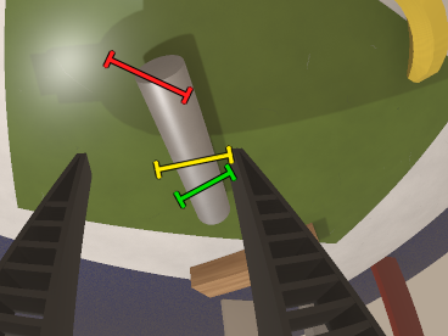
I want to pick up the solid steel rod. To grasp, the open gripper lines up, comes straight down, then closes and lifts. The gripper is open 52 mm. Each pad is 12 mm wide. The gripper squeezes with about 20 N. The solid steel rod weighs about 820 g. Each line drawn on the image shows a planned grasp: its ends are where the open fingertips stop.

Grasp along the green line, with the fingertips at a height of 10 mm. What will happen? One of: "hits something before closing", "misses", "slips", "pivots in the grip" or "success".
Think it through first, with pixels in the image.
Open fingertips: (179, 199) and (230, 172)
Way in: clear.
The fingers overlap it by 21 mm from their tips.
Width at the pads: 36 mm
Once gripped, the pads press on it about 20° from head-on.
Weight: about 820 g
Center of mass: (192, 154), 44 mm horizontally from the middle of where it's gripped
That's more twist than the pads can resist.
Answer: pivots in the grip
